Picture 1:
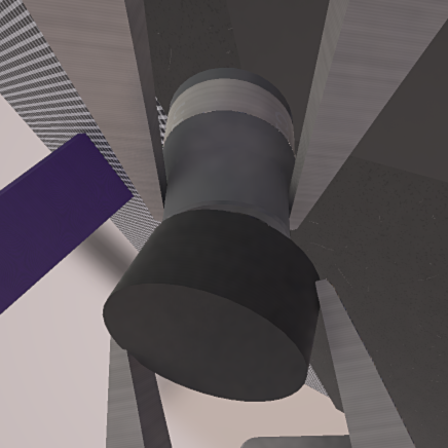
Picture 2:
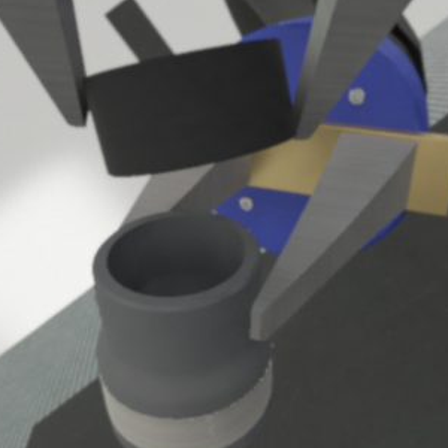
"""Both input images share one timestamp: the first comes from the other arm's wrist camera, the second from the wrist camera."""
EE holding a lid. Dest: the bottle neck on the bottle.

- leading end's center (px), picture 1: [233, 281]
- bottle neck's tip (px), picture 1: [226, 243]
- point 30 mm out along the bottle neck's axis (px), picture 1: [220, 378]
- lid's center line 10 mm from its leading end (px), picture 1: [215, 325]
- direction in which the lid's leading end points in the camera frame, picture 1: [0.23, -0.74, 0.64]
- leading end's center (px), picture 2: [203, 152]
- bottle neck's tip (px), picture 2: [177, 251]
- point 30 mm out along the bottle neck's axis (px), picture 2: [160, 78]
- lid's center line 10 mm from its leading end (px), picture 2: [190, 94]
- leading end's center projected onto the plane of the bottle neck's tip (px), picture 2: [207, 223]
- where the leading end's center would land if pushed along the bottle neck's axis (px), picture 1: [235, 217]
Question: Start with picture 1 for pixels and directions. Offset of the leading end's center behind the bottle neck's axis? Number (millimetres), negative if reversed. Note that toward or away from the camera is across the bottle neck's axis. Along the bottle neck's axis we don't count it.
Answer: -10
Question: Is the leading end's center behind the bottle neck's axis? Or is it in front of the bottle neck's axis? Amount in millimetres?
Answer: in front, 10 mm
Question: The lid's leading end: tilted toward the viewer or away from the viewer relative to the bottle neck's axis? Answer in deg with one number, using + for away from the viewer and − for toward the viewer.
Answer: 13
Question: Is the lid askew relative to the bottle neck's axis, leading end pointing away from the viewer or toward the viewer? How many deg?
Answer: away, 13°
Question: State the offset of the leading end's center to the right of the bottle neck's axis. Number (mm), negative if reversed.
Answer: 2
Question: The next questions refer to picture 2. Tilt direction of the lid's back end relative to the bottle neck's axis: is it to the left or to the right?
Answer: left
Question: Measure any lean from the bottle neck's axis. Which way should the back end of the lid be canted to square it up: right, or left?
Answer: It should be canted right.
